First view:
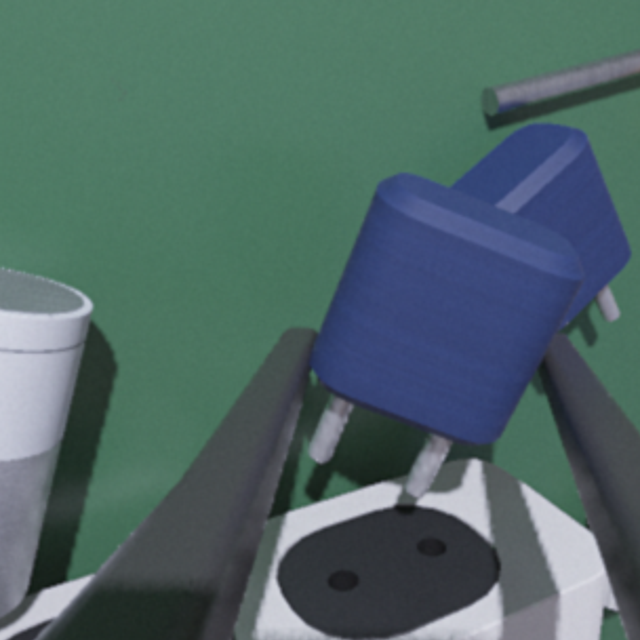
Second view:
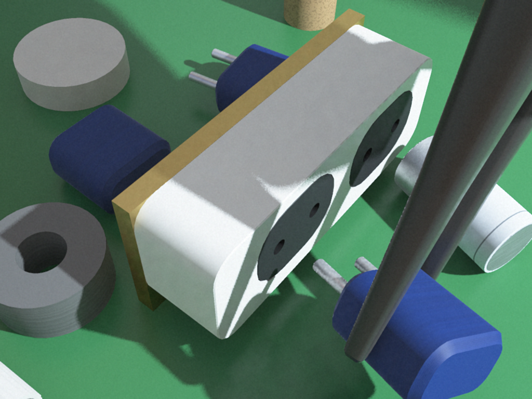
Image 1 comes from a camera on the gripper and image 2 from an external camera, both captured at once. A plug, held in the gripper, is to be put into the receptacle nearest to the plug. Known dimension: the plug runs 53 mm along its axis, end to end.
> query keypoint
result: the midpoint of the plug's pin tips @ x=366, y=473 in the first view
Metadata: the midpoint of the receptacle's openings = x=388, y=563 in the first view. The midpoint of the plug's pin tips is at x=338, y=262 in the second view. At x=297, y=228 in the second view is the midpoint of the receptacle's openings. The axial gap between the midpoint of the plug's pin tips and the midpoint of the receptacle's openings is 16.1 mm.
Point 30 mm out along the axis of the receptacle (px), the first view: x=390, y=418
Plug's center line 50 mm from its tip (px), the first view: x=478, y=230
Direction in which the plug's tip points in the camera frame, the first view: [-0.36, 0.86, 0.35]
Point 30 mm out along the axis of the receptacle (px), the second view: x=376, y=278
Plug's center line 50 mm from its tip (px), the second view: x=454, y=366
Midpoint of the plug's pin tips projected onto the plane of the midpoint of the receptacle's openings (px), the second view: x=298, y=237
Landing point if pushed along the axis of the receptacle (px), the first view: x=366, y=546
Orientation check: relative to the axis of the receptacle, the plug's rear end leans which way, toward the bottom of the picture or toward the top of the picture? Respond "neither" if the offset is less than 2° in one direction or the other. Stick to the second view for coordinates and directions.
Down
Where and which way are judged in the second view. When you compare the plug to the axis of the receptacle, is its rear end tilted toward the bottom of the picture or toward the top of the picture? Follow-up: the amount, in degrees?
Down, 8°
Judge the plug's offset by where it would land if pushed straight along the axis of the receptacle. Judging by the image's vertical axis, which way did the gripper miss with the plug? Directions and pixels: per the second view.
Down
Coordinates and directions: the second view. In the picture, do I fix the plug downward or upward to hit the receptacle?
Fix it upward in the picture.
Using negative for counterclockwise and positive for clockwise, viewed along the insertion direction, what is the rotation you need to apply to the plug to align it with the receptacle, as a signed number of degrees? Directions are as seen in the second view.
-33°
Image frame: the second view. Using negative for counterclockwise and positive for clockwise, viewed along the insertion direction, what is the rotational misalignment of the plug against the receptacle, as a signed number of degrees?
+33°
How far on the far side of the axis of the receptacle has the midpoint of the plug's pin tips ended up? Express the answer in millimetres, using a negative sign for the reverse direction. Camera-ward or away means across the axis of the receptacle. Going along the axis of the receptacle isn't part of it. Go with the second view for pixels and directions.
6.0
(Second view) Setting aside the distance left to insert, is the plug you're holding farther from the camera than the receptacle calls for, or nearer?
Farther
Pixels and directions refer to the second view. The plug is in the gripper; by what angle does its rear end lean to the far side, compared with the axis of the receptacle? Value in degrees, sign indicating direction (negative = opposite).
-20
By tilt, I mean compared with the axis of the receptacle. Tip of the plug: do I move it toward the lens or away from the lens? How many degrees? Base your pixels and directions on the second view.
Toward the lens, 20°
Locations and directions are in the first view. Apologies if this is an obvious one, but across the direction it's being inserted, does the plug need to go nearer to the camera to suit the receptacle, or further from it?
nearer
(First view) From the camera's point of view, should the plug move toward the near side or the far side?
Toward the near side.
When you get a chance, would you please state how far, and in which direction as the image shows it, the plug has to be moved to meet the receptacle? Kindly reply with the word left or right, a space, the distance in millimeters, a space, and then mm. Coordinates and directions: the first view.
right 4.2 mm
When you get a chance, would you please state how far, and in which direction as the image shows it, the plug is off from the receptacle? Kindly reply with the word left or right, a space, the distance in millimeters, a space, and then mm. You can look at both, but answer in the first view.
left 4.2 mm
